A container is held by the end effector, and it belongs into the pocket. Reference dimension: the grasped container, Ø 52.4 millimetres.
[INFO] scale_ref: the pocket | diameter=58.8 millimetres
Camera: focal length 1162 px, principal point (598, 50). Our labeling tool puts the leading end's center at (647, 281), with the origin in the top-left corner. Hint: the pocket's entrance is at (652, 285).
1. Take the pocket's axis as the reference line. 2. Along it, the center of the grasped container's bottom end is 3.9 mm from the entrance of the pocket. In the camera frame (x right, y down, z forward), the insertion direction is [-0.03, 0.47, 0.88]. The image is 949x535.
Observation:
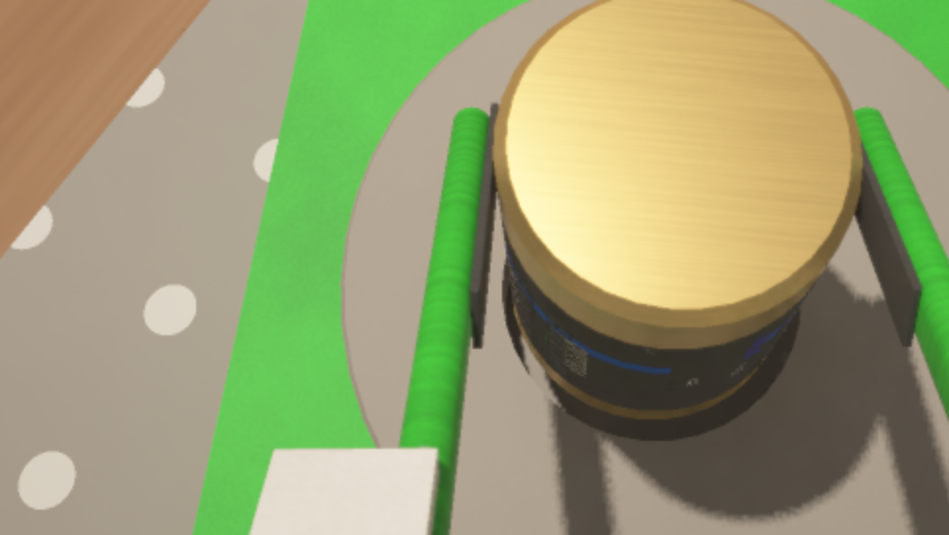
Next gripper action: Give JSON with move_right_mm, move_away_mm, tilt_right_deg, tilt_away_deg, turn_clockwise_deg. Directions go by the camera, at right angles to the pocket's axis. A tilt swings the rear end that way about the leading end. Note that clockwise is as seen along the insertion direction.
{"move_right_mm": 1.0, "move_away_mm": 0.7, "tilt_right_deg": 0, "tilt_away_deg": 0, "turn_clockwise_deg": 0}

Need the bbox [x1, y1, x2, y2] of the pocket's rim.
[502, 147, 800, 440]

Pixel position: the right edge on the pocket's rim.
(799, 321)

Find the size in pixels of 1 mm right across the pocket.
5.1

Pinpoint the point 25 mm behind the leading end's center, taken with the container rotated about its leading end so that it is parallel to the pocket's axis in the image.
(656, 240)
